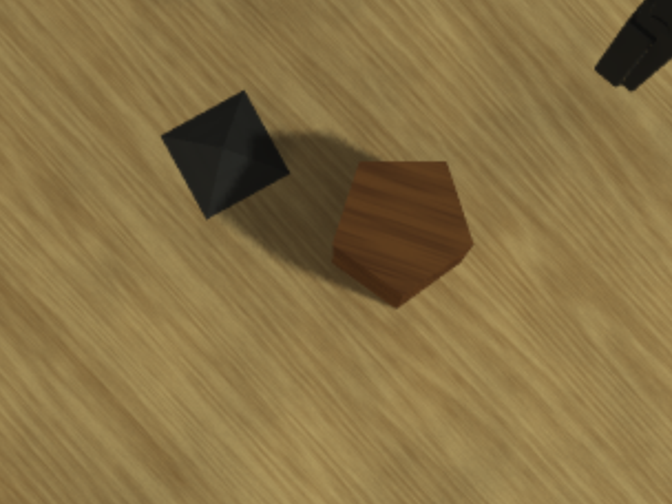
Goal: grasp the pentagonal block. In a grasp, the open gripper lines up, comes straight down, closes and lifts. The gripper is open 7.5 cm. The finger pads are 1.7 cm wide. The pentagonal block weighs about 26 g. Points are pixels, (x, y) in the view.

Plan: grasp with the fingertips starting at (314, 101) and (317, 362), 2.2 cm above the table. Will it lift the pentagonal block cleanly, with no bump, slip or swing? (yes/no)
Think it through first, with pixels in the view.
Way in: clear.
The fingers overlap it by 2.2 cm from their tips.
They only catch its edge, so the first finger pushes it aside.
Answer: no
